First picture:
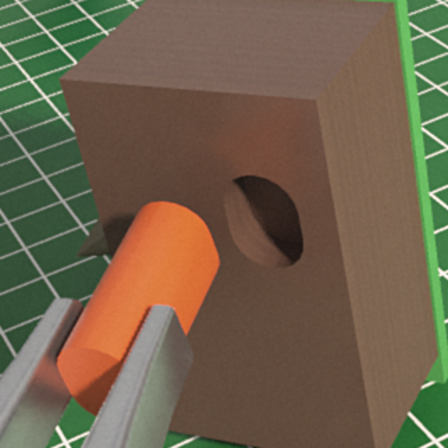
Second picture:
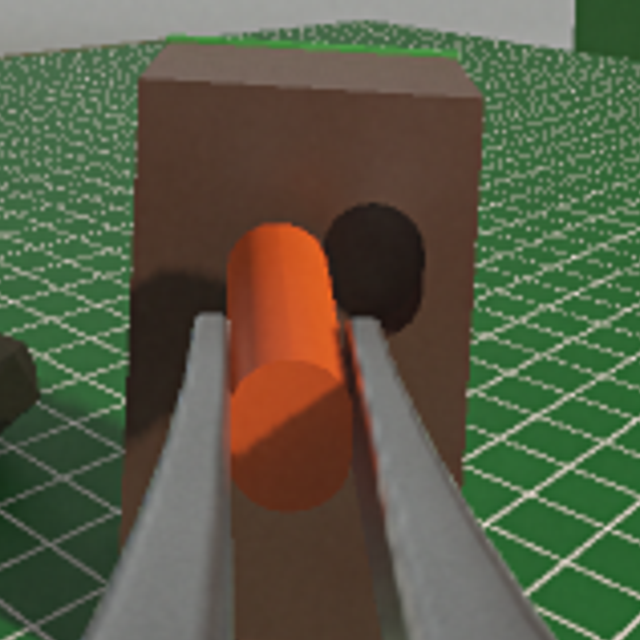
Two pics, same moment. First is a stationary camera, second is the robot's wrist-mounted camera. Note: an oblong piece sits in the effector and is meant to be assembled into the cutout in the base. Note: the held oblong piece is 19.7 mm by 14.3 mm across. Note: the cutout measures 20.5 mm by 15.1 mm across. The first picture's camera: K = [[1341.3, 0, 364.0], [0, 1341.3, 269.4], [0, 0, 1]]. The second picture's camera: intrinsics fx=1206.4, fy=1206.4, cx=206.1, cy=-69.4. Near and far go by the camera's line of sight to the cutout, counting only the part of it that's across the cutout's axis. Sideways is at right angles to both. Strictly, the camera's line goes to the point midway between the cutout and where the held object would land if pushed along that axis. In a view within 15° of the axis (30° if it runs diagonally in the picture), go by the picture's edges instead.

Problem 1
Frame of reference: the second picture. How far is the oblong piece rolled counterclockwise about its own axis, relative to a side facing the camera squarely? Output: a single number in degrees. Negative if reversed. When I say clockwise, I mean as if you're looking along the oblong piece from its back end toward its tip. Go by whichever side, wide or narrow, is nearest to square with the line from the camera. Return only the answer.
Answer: -7

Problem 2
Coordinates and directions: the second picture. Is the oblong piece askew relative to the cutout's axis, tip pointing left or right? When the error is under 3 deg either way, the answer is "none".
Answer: left

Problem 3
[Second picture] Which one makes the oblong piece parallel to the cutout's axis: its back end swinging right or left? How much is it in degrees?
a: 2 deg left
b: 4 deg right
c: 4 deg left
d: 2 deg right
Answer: c

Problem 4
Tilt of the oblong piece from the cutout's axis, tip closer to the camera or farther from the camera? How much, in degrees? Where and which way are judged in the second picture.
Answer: 9 deg closer

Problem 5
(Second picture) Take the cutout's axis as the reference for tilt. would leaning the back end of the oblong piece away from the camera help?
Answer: no
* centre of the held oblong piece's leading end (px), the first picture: (178,241)
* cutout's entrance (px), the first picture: (263,222)
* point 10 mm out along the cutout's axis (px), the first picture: (239,254)
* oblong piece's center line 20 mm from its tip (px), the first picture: (137,321)
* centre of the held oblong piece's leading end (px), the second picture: (276,287)
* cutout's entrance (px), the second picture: (372,271)
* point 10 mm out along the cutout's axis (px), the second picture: (376,294)
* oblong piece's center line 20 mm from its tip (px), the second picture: (283,365)
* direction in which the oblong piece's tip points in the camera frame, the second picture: [0.01, -0.20, 0.98]
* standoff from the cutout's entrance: 7.6 mm
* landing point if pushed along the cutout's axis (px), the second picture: (277,269)
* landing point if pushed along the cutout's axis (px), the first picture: (197,218)

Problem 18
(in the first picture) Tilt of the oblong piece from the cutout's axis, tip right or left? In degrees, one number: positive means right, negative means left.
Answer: -9
